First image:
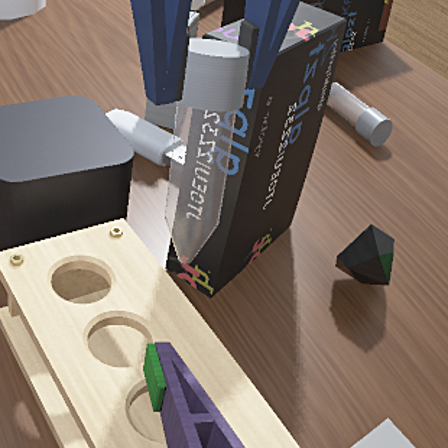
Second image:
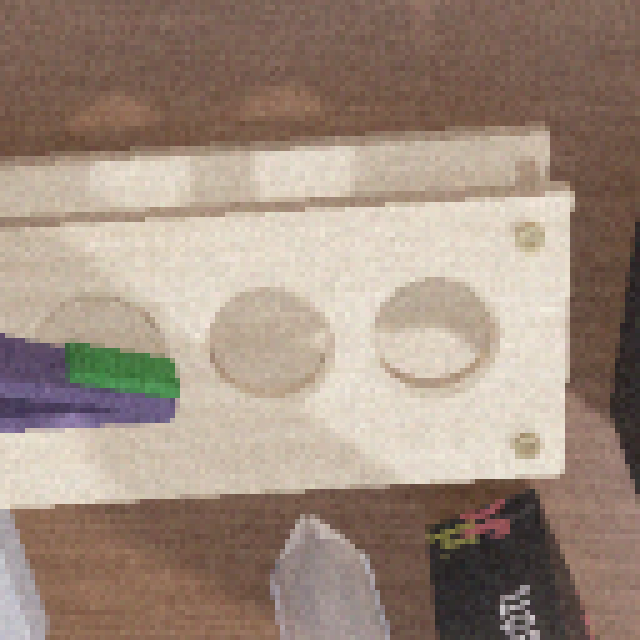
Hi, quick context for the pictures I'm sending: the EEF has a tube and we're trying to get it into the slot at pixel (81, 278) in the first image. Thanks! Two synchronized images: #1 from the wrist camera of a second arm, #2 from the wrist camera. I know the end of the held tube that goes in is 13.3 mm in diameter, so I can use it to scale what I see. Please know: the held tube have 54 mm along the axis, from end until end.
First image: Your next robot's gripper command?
Swing the tube's tail end 9.6° towards the camera, pivoting on its tip. Shift the tube 26.2 mm left and 4.8 mm away from the camera. Then push it straight in.
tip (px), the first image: x=185, y=260
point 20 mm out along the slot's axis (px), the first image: x=85, y=222
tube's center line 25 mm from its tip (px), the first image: x=198, y=168
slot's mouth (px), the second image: x=432, y=338
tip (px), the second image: x=307, y=525
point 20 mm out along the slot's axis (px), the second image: x=442, y=407
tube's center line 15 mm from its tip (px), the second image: x=324, y=593
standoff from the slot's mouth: 16.4 mm
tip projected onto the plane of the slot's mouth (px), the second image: x=309, y=463
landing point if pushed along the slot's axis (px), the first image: x=174, y=305
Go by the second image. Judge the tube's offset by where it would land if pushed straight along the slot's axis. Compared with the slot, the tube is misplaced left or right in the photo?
Left
